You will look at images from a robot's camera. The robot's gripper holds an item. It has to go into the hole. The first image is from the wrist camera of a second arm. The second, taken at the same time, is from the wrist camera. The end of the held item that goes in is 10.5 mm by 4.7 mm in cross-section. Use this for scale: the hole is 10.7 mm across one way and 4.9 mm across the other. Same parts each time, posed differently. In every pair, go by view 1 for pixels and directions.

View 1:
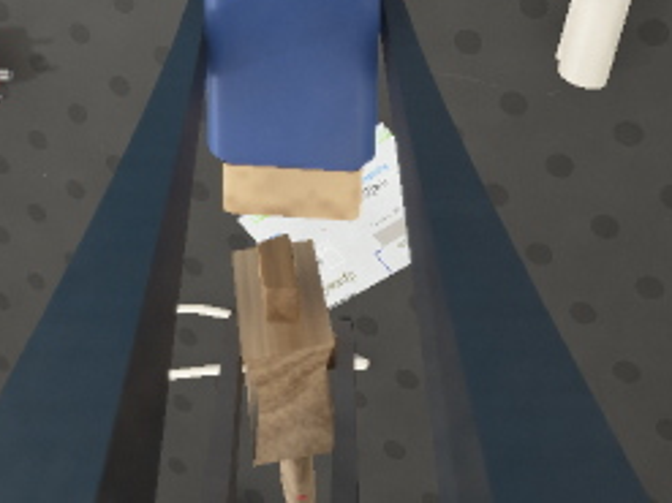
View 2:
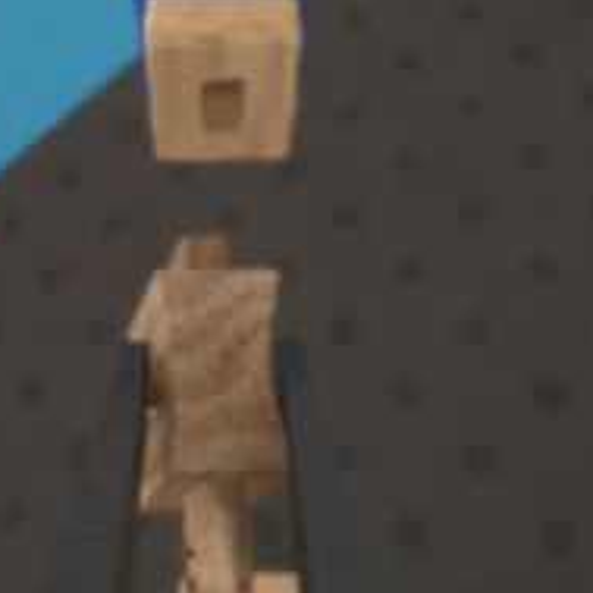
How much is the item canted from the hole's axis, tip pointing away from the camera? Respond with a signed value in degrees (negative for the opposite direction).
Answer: -5
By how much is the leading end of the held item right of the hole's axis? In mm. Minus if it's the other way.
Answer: -3

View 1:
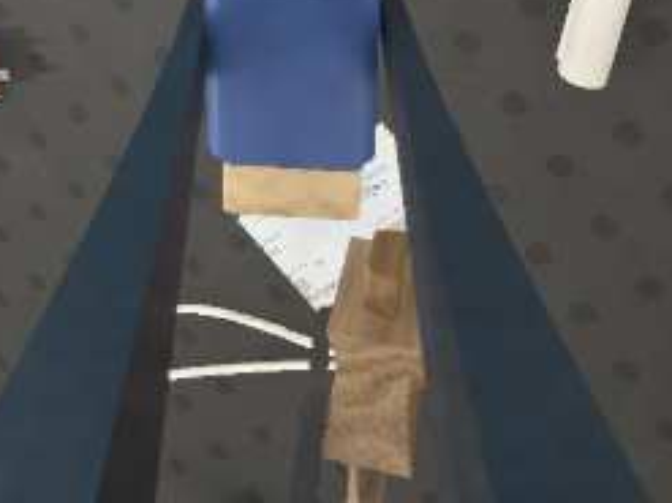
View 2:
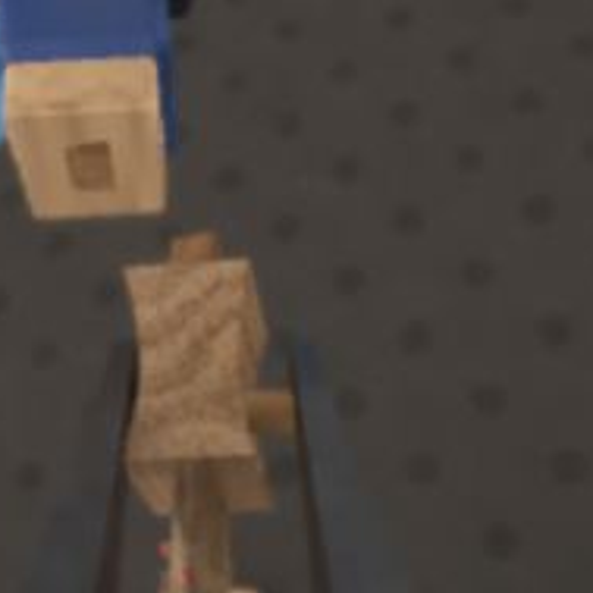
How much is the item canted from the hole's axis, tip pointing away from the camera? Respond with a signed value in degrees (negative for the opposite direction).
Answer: 0
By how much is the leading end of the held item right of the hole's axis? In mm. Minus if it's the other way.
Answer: 12

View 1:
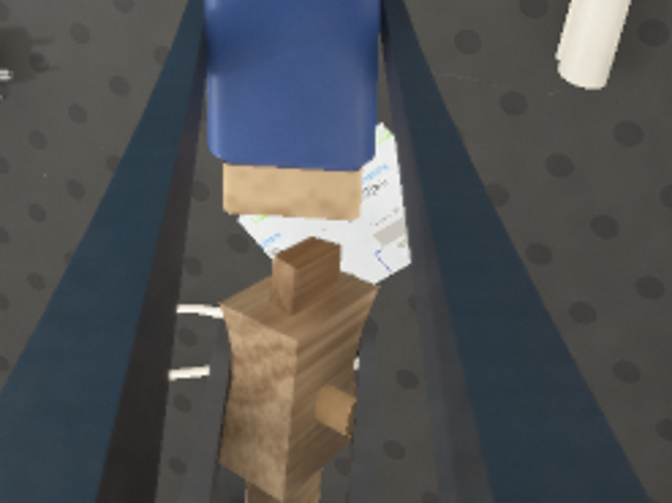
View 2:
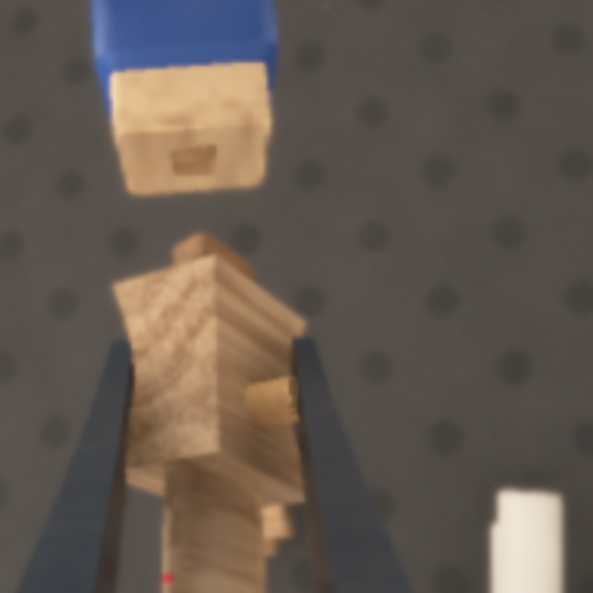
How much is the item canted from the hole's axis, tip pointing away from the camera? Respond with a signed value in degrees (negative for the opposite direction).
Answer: 14
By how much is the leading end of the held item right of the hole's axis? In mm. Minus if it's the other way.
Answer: 1

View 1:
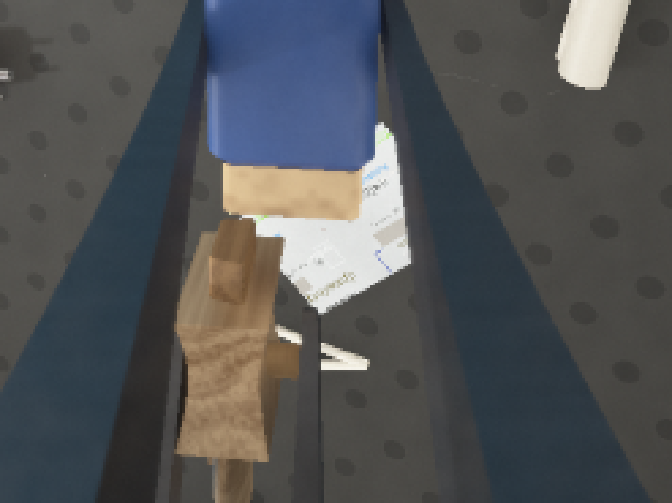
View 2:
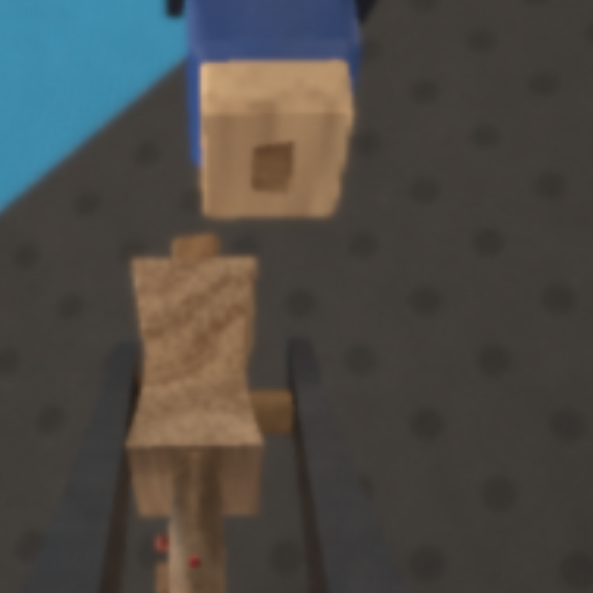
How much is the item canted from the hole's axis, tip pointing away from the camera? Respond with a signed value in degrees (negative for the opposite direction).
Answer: 3
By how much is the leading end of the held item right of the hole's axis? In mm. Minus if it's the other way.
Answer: -9

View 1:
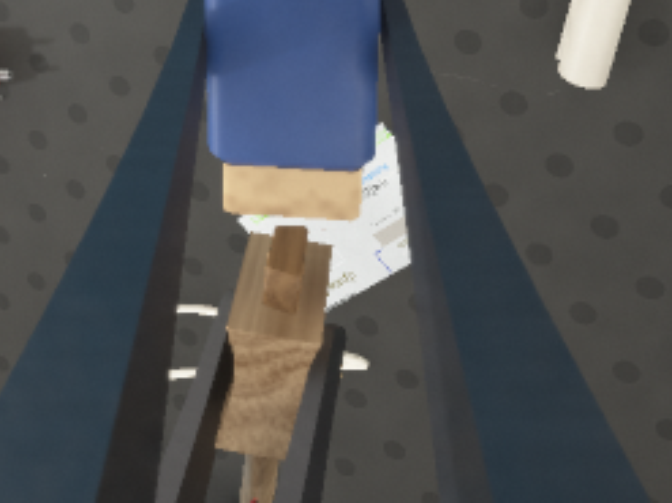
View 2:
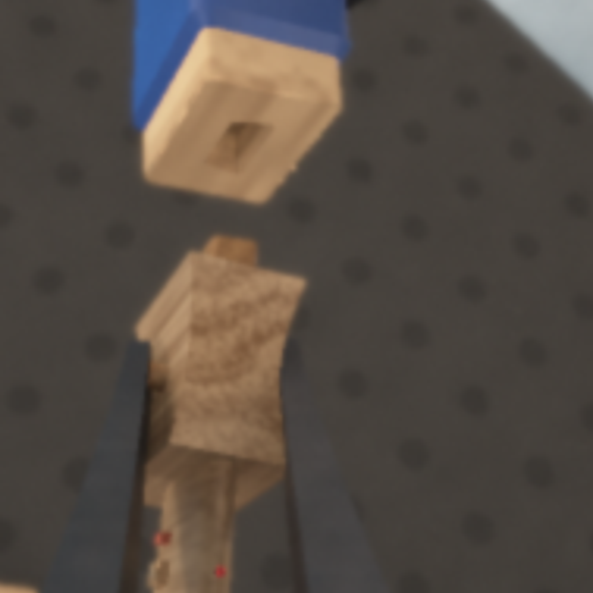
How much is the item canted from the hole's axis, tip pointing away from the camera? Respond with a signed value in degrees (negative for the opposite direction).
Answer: -1
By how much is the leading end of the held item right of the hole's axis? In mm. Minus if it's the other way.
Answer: -2
